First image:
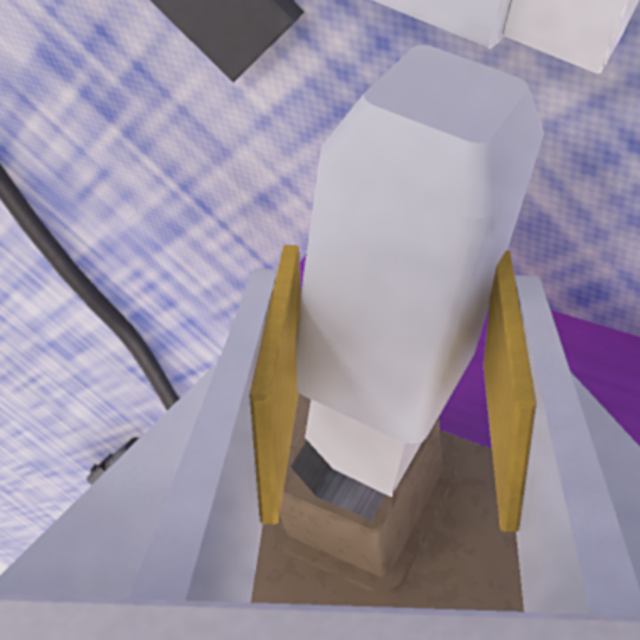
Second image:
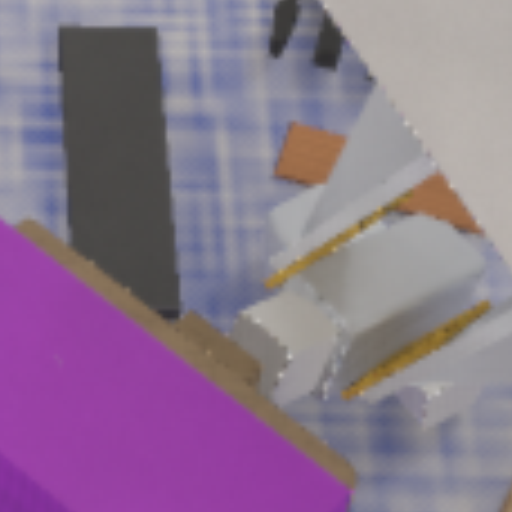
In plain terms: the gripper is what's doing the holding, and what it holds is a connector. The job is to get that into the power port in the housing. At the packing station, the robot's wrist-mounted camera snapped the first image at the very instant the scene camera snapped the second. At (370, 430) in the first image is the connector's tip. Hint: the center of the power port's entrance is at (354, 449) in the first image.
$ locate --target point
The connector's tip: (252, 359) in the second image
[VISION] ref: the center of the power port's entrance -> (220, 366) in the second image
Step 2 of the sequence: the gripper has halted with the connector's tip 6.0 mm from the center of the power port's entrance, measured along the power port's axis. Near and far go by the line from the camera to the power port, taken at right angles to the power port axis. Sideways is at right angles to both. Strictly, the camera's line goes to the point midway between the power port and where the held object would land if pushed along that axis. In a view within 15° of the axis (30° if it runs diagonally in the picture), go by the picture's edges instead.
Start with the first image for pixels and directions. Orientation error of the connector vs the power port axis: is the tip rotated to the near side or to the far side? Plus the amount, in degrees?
4° to the near side

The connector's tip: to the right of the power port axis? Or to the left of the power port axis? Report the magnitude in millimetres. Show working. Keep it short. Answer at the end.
Tip at (370, 430), power port at (354, 449)
Gap along the axis ≈ 6.0 mm
Pushed straight in, it lands at (374, 453)
Its miss has a component of 18.6 px right
Scale that way ≈ 6.94 px/mm
Offset = 18.6 / 6.94 = 2.7 mm
So: 2.7 mm right

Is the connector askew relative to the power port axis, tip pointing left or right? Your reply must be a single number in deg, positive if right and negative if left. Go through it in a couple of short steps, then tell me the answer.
Tip at (370, 430)
50 mm back along its center line: (441, 125)
If it were straight, that would be at (316, 156)
The difference has a component of 131.4 px right
At about 9.81 px/mm, that's 131.4 / 9.81 = 13.4 mm
Its back end leans asin(13.4 / 50) = 16° that way, so its tip points left
So: -16

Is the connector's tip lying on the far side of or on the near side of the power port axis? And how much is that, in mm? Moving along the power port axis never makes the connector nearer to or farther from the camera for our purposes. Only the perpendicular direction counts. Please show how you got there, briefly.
The first image: tip at (370, 430), power port at (354, 449)
The second image: tip at (252, 359), power port at (220, 366)
Let g be the gap along the axis, d the offset away from the first image's camera, and s the offset to the right in the first image
s ≈ 2.7 mm
In the first image it looks 2.0 mm out along the axis: 0.53 g + 0.85 d - 0.02 s = 2.0
In the second image it looks 5.5 mm out along the axis: 0.87 g - 0.47 d - 0.16 s = 5.5
Solving: g = 6.1 mm, d = -1.4 mm
So: 1.4 mm to the near side
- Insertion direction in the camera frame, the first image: [0.10, 0.67, 0.74]
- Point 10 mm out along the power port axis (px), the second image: (254, 336)
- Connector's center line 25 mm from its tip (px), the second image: (347, 315)
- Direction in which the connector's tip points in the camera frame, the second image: [-0.82, 0.30, -0.48]
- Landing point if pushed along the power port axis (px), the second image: (232, 377)
